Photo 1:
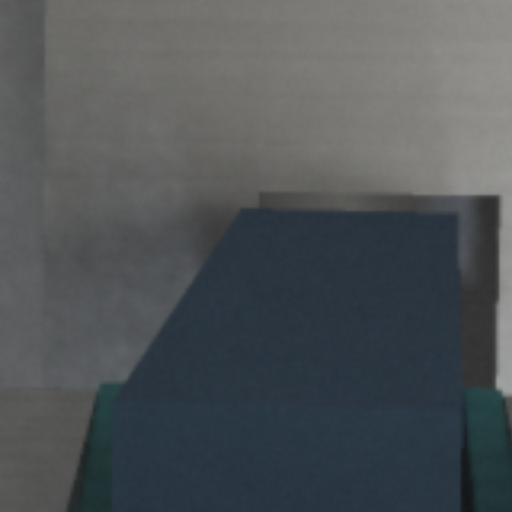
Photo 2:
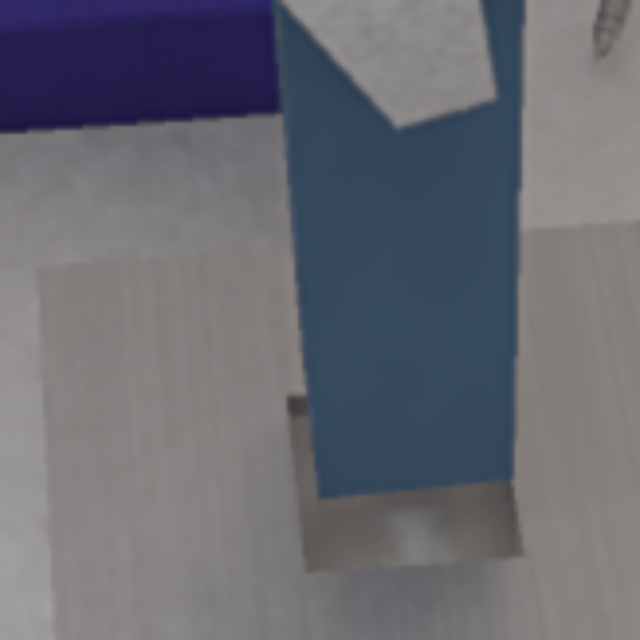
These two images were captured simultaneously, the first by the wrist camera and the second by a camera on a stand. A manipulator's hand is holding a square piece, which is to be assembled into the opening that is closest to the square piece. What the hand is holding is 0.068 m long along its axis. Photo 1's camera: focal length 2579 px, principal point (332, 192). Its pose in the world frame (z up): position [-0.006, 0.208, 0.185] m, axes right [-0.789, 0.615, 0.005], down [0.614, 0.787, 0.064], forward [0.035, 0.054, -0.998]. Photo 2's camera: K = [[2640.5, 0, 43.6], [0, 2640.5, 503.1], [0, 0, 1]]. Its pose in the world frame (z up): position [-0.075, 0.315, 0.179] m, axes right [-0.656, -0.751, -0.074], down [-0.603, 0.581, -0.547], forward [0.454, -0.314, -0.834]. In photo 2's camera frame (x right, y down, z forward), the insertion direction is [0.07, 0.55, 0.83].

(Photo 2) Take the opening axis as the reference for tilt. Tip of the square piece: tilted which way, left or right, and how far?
3° to the right
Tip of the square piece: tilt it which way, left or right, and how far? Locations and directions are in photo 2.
3° to the left
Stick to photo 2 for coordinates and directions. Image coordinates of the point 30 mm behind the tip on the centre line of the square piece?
(396, 149)
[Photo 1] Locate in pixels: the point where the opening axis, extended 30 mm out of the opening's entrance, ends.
(389, 369)
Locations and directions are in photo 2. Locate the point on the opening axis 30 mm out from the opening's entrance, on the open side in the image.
(419, 237)
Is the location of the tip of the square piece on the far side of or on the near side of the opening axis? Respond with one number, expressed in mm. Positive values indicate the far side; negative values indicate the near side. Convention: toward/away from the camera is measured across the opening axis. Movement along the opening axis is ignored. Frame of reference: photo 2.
2.2
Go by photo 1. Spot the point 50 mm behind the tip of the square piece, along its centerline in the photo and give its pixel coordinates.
(307, 483)
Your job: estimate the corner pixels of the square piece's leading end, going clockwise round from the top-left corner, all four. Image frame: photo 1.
(241, 208), (459, 212), (454, 427), (238, 422)
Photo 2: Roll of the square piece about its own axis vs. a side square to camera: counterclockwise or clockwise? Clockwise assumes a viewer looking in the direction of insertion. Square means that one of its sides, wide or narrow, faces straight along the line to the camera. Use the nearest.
Counterclockwise
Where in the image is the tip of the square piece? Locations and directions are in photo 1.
(347, 318)
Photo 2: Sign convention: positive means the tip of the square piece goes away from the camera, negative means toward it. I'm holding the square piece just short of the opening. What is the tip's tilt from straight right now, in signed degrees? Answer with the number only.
-2
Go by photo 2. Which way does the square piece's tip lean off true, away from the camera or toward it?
Toward
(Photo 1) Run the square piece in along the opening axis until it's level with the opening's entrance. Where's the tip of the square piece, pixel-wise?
(347, 309)
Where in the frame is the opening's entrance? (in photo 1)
(378, 313)
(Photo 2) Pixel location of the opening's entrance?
(402, 474)
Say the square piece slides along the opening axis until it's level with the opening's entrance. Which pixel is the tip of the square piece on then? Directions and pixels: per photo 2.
(402, 451)
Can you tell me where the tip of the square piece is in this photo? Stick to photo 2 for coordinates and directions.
(405, 413)
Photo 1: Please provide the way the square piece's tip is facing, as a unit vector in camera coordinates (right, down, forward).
[0.05, -0.12, 0.99]
